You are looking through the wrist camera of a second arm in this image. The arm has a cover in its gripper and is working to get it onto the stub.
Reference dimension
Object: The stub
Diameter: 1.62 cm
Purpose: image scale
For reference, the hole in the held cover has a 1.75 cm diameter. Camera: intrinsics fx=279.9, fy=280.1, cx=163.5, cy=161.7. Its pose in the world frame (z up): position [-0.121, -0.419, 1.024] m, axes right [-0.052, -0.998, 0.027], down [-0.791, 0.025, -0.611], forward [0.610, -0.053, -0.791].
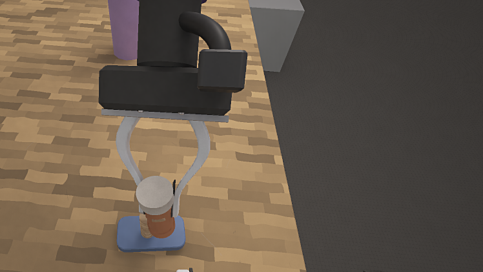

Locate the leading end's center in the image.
[161, 225]
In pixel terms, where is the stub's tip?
[147, 216]
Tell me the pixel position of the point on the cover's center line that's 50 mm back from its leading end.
[156, 201]
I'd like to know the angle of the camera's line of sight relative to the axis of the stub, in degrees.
27 deg
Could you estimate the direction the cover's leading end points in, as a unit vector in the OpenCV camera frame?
[0.08, 0.60, 0.80]
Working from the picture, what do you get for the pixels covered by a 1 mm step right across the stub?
1.0
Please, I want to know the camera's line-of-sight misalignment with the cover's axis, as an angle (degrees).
25 deg
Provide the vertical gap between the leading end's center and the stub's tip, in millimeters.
2.0 mm
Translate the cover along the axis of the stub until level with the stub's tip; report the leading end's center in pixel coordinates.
[161, 226]
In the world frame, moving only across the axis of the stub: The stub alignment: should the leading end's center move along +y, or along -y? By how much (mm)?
+y, 14.9 mm
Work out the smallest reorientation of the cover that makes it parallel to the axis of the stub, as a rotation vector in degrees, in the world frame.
[6, 1, 0]
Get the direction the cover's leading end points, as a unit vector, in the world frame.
[0.01, -0.11, -0.99]
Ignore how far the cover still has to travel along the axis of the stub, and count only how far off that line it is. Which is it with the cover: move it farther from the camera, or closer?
Move it farther from the camera, 11.2 mm.
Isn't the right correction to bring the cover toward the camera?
No
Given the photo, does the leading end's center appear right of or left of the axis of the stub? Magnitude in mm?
right, 15.3 mm
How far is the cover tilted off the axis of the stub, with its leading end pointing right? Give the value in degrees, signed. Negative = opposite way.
6
